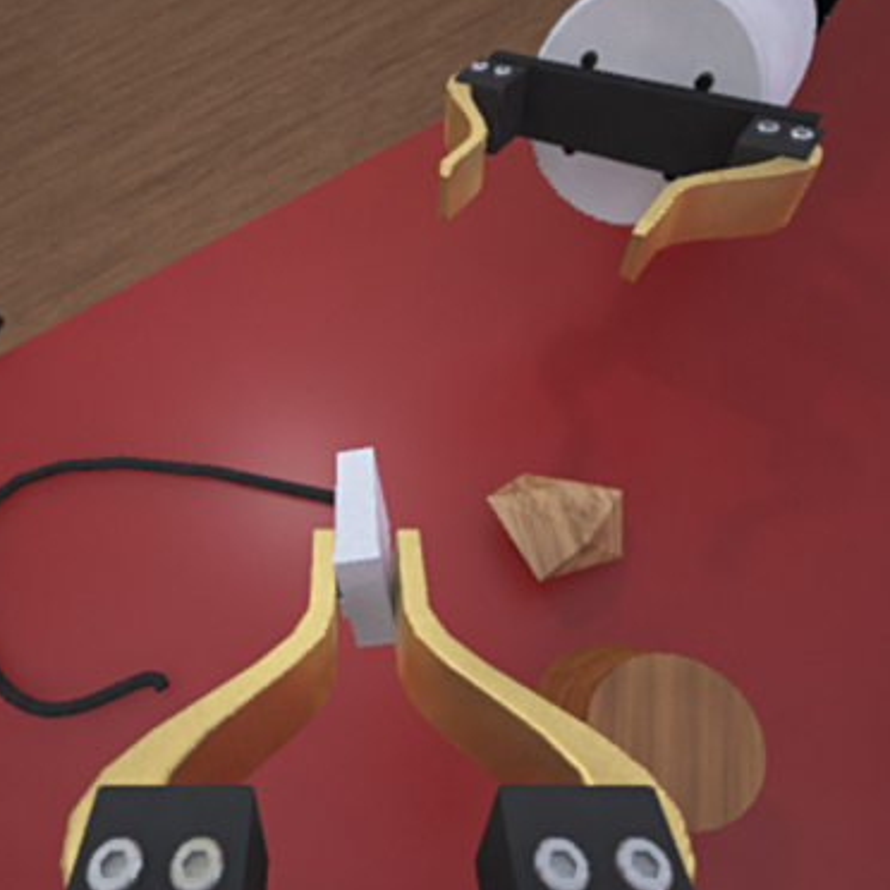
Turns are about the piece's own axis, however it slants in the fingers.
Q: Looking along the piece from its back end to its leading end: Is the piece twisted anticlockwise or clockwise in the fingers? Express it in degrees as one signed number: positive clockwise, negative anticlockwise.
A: -11

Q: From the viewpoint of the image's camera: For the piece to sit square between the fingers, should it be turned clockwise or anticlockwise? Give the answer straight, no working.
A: clockwise

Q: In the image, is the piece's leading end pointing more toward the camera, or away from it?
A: away
